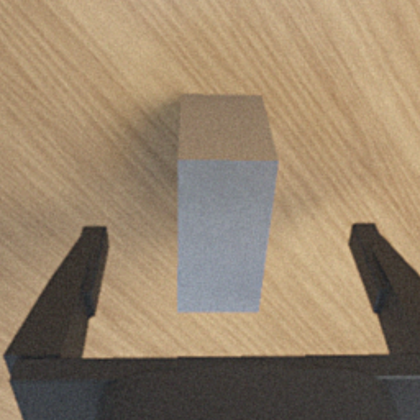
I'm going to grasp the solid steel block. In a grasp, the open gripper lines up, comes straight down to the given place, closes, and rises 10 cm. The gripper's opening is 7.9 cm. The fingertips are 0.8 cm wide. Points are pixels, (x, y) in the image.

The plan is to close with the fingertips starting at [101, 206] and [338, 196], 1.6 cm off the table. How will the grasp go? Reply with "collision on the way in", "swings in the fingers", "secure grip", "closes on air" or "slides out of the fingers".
secure grip
